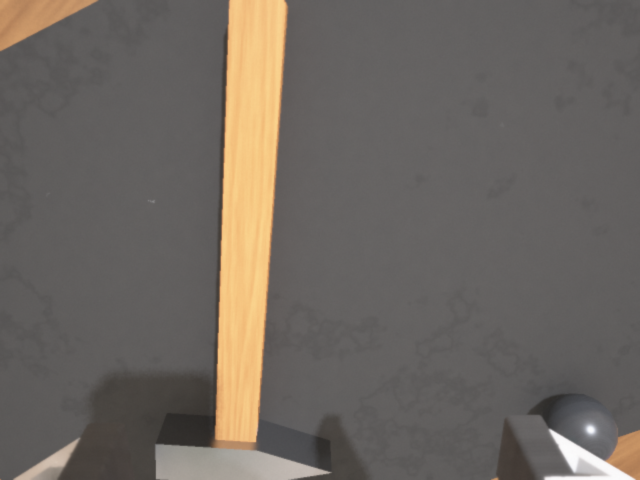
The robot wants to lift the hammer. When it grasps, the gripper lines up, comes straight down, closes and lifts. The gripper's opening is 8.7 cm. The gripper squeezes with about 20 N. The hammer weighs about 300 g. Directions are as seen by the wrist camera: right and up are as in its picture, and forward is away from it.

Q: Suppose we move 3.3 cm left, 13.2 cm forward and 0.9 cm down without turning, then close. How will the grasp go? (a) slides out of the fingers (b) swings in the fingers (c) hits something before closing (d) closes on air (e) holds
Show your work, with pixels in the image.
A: Open fingertips: (158, 362) and (339, 359)
Their height above the table: 0.7 cm
Way in: clear.
The fingers overlap it by 1.0 cm from their tips.
Width at the pads: 2.1 cm
Once gripped, the pads press on it head-on.
Weight: about 300 g
Center of mass: (232, 425), 3.6 cm horizontally from the middle of where it's gripped
The pads can hold that.
Answer: e

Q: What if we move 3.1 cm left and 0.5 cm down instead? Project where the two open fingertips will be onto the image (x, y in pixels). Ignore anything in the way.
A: (0, 475) and (370, 468)

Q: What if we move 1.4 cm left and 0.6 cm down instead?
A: (69, 476) and (438, 469)

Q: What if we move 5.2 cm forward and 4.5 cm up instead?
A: (184, 255) and (445, 251)

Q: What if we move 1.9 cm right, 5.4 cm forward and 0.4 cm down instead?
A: (244, 400) and (501, 396)
